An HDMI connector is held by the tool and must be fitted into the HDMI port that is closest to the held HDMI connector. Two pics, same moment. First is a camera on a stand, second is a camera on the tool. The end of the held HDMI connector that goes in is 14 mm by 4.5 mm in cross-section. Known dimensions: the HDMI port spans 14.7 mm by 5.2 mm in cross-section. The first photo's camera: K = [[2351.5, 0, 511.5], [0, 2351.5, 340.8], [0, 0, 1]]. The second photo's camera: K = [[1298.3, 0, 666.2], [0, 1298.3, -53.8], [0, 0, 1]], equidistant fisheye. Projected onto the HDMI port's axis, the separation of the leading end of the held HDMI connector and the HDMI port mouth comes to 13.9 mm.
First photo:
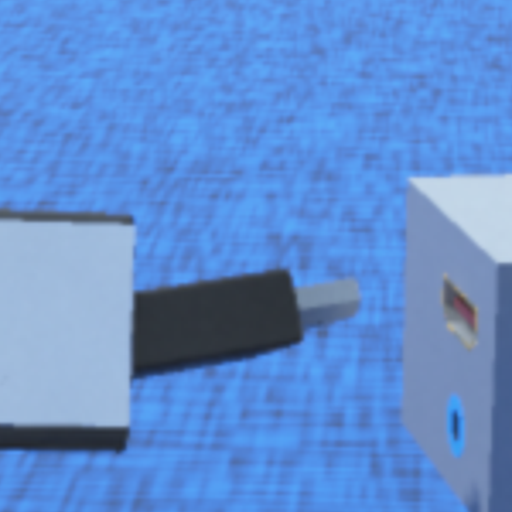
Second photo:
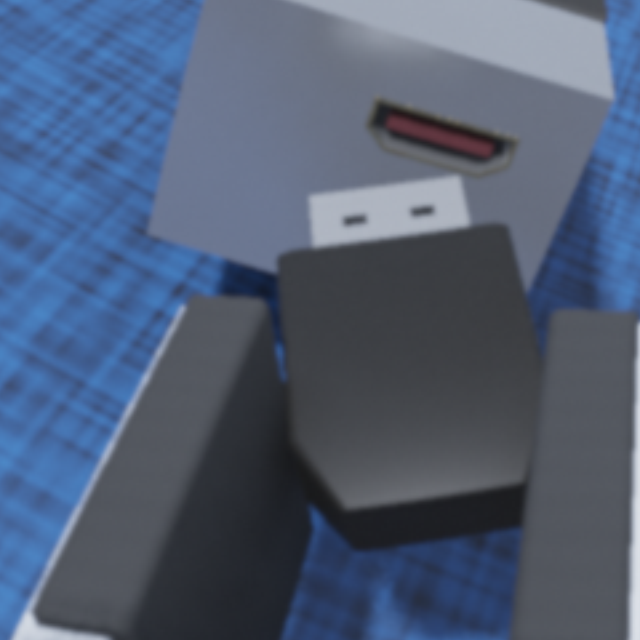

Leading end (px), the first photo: [339, 302]
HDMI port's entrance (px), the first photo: [459, 314]
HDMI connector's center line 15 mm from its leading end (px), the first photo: [224, 321]
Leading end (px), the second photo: [386, 202]
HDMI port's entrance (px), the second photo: [439, 141]
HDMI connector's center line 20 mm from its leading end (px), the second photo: [412, 364]
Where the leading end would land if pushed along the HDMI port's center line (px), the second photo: [396, 122]
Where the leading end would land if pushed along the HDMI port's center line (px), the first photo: [449, 297]
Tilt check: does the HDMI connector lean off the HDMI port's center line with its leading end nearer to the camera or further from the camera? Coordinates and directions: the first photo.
Further
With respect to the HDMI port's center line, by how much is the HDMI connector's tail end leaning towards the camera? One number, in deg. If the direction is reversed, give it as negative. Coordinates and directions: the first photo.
10
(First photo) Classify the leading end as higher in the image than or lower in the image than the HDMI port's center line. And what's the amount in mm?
2 mm higher
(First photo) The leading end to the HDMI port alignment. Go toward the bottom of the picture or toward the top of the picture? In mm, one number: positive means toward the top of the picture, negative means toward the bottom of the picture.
-2
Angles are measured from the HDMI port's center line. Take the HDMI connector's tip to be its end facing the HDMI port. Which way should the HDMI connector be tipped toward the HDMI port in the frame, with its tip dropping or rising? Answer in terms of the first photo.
dropping
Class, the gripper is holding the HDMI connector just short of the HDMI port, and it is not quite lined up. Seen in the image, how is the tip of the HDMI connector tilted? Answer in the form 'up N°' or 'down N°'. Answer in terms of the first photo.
up 6°
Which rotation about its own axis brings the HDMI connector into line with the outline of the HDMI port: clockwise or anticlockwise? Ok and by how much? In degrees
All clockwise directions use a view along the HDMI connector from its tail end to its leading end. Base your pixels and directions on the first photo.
22° clockwise
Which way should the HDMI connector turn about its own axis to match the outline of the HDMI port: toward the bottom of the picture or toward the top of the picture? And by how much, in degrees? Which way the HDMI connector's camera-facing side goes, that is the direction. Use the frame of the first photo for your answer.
22° down
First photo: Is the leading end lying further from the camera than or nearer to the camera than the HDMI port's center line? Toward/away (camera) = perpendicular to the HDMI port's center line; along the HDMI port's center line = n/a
Further
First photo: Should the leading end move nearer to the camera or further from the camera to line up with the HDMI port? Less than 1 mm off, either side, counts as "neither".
Nearer
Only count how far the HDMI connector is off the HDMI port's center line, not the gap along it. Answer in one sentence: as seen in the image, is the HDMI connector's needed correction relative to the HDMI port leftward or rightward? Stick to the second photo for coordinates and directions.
Its needed correction is rightward.
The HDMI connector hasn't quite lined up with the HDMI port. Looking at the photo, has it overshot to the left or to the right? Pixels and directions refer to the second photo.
It has overshot to the left.
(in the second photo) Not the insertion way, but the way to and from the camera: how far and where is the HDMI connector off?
2 mm too close to the camera
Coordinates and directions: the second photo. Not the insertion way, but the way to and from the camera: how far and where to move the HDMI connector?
2 mm farther from the camera
